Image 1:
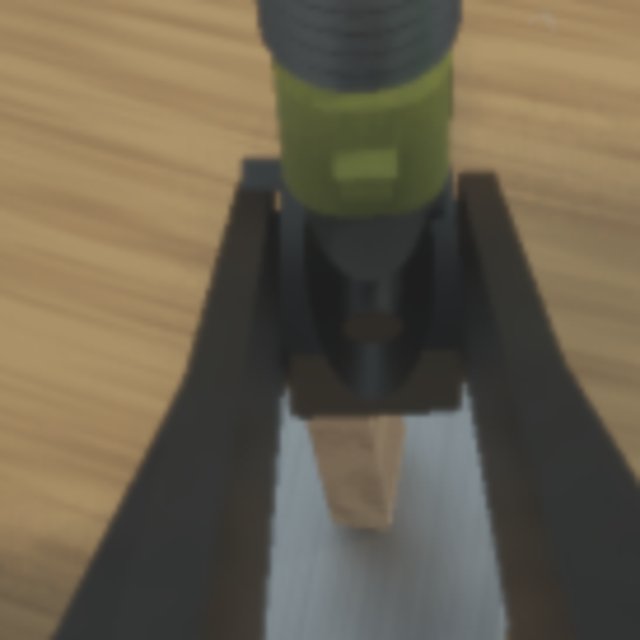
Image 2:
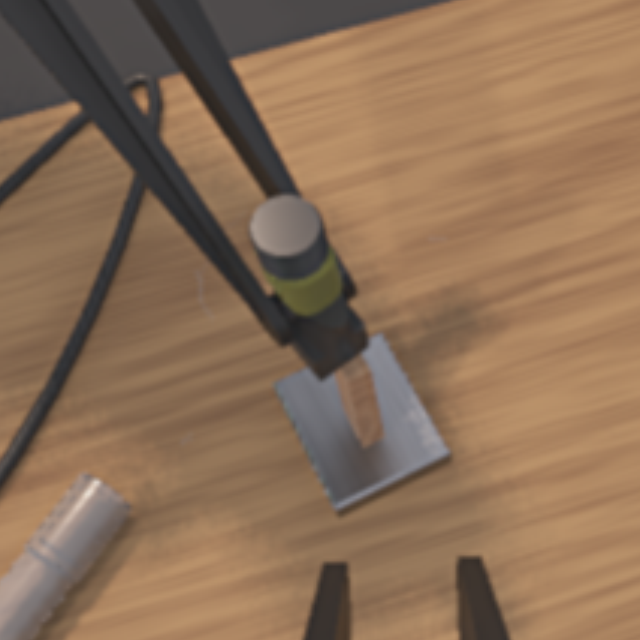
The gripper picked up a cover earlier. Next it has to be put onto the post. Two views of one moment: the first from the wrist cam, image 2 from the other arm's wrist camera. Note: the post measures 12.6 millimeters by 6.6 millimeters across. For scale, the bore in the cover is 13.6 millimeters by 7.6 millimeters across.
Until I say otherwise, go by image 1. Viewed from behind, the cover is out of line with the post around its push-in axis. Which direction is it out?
Counterclockwise
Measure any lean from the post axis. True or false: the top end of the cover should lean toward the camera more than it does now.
True
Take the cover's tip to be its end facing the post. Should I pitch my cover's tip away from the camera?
Yes.
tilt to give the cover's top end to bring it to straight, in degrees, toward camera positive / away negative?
+4°
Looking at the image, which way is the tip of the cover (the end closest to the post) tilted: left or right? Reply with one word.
left
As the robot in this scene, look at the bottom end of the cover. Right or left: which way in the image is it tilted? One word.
left
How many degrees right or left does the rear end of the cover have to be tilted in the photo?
4° left.
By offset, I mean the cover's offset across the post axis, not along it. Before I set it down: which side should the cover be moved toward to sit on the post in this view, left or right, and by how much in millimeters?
Left, 3.2 millimeters
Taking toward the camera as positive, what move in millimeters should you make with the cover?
-4.9 mm
